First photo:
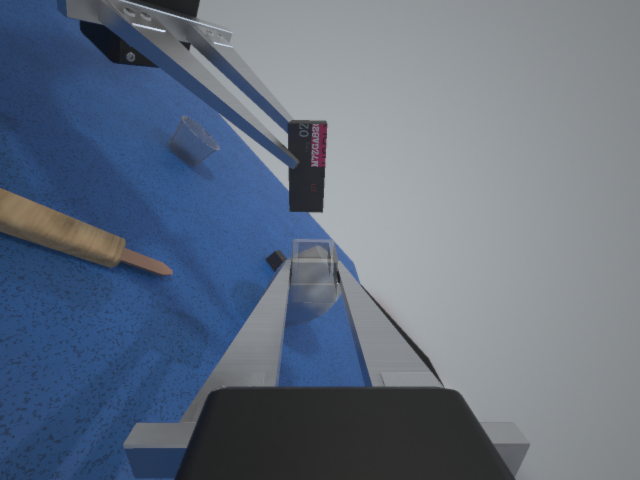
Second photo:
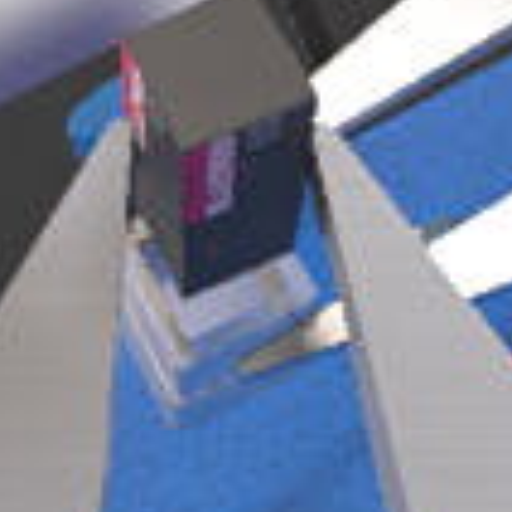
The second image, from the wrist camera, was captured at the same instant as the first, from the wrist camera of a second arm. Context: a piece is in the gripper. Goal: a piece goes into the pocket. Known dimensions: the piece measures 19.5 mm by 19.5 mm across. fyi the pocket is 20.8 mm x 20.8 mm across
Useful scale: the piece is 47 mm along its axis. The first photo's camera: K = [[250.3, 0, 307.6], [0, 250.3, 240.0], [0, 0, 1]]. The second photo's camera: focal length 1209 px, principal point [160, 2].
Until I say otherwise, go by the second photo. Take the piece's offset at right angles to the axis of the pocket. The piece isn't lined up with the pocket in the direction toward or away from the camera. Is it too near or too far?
Too near

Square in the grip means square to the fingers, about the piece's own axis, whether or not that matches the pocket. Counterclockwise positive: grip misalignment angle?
+25.3°

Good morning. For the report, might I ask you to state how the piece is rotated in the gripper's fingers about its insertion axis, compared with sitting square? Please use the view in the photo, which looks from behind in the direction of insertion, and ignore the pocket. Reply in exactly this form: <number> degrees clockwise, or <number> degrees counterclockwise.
25.3 degrees counterclockwise
